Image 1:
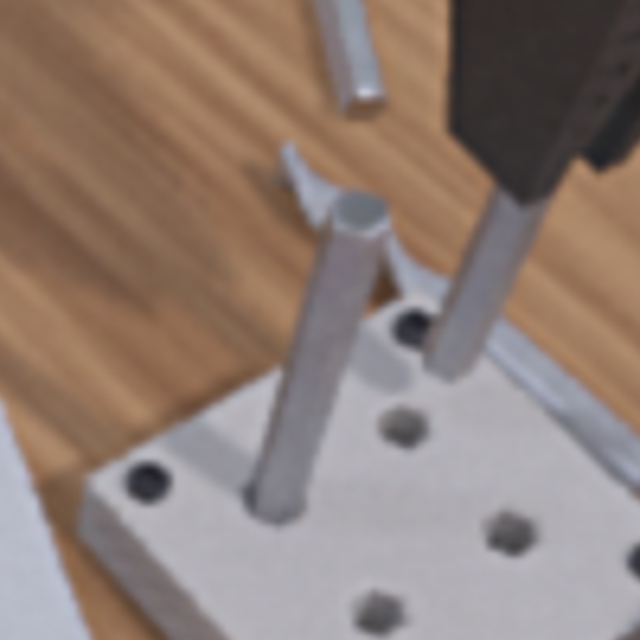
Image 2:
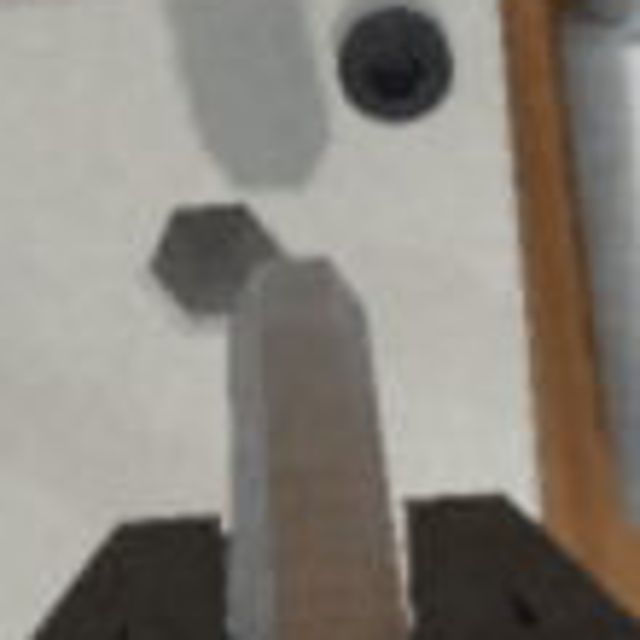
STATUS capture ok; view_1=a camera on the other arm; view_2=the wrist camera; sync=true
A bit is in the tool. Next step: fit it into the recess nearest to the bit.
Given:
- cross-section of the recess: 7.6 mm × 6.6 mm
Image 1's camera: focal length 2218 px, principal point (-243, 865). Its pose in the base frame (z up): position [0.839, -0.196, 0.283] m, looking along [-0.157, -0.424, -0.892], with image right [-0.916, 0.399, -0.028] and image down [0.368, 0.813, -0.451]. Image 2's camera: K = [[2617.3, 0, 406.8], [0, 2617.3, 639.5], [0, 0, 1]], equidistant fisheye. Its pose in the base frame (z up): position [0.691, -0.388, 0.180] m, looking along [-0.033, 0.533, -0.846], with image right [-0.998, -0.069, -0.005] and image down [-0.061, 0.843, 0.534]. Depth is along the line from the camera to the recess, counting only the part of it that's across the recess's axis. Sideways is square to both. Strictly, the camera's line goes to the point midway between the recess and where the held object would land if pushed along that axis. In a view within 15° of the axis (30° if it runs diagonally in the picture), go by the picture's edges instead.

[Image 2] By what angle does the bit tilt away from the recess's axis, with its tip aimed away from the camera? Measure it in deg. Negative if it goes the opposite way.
1
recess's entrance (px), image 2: (215, 266)
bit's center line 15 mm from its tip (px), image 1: (483, 280)
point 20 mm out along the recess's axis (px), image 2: (186, 440)
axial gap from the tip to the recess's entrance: 7.8 mm
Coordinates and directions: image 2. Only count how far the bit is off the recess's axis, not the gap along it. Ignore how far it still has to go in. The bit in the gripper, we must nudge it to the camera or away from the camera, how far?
Away from the camera, 1.7 mm.
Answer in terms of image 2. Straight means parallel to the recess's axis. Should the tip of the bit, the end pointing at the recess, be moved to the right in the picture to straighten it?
Yes
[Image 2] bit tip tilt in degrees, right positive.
-4
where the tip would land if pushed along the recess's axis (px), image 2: (302, 248)
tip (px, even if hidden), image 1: (445, 364)
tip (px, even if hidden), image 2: (296, 310)
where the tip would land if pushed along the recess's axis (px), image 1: (430, 404)
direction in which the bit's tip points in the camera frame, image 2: [-0.07, -0.53, 0.84]
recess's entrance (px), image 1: (404, 423)
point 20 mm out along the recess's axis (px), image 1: (443, 319)
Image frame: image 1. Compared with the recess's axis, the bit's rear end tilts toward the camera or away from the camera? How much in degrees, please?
away, 3°
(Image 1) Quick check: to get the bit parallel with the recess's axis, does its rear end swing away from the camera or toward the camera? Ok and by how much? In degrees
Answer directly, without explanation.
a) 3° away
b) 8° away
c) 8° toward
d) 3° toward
d
